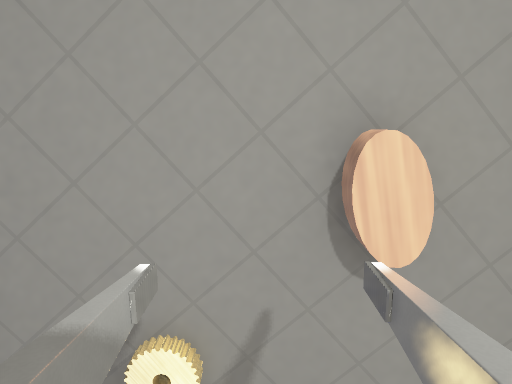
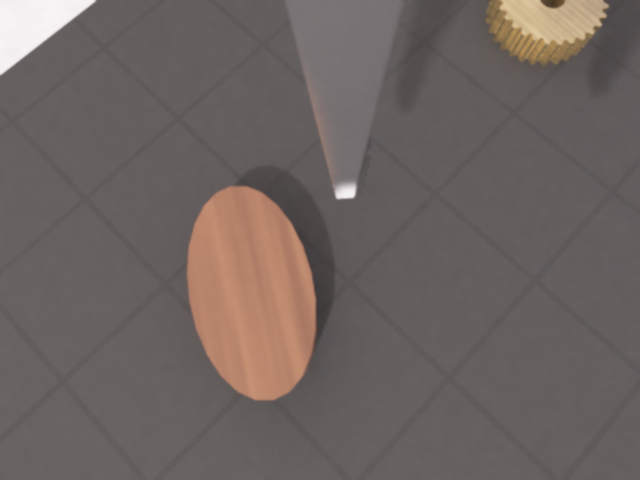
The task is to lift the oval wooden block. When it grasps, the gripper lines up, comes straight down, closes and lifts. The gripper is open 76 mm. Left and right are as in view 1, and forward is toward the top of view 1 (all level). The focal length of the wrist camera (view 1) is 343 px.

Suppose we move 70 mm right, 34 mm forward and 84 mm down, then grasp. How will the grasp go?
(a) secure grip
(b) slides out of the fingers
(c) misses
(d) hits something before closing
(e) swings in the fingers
a

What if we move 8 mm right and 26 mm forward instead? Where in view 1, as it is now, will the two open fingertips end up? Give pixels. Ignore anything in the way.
(176, 208) and (391, 206)

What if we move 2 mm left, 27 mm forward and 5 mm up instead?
(143, 207) and (366, 205)
